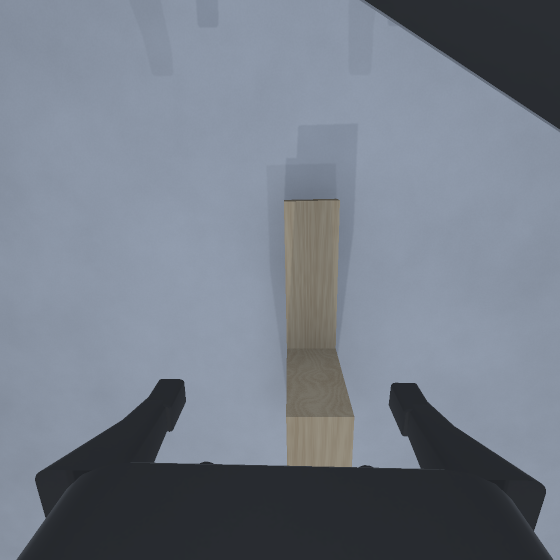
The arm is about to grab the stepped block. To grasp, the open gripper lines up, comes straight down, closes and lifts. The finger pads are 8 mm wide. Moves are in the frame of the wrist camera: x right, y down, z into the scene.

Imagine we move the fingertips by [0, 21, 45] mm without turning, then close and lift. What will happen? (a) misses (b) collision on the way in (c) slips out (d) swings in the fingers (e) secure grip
e

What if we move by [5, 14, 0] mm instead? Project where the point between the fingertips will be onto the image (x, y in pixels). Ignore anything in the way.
[299, 430]

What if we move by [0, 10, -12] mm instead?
[287, 433]

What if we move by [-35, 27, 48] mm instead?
[217, 412]

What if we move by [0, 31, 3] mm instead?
[286, 469]
